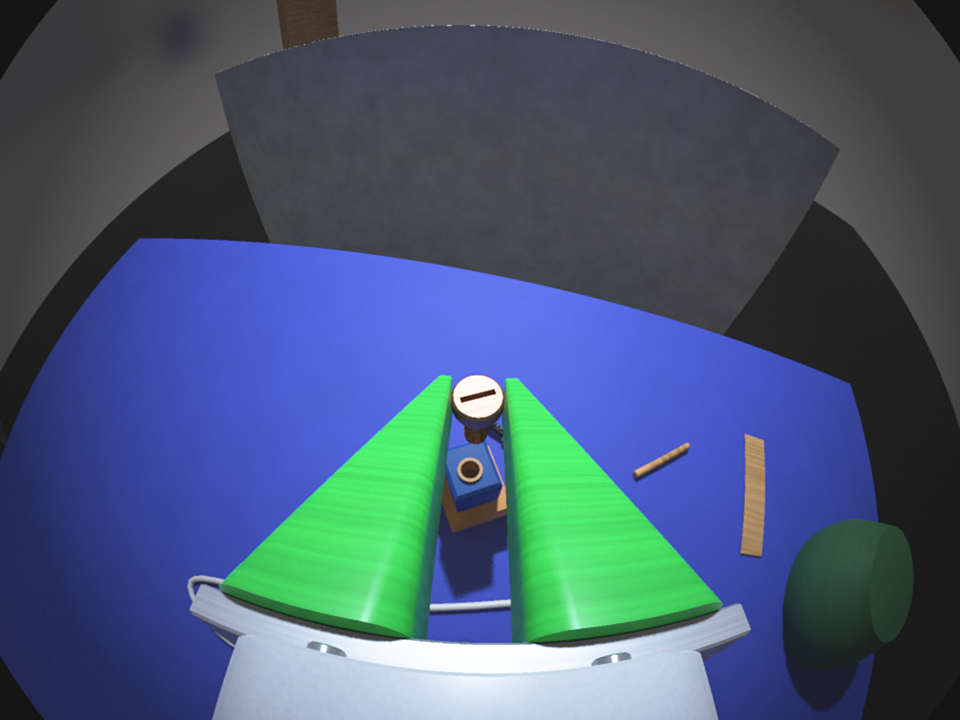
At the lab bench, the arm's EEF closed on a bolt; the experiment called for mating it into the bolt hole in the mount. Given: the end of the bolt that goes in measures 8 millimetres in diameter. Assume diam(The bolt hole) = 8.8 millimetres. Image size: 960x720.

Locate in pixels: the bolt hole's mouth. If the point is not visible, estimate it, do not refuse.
[470, 469]
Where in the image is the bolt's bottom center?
[475, 434]
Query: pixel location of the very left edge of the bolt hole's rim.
[460, 469]
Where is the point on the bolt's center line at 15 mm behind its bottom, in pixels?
[476, 413]
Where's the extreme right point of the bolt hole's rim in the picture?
[479, 469]
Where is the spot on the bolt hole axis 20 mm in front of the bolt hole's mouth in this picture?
[470, 455]
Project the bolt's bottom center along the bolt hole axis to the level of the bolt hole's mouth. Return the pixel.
[473, 472]
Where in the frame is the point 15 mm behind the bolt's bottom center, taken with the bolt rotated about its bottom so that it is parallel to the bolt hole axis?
[476, 415]
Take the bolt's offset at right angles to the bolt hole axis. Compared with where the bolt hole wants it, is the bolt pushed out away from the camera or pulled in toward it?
Pulled in
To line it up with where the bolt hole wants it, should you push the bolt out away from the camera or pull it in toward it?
Push out
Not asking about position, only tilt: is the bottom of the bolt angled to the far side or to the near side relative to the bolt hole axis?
Near side
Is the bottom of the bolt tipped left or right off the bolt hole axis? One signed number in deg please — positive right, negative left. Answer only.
0
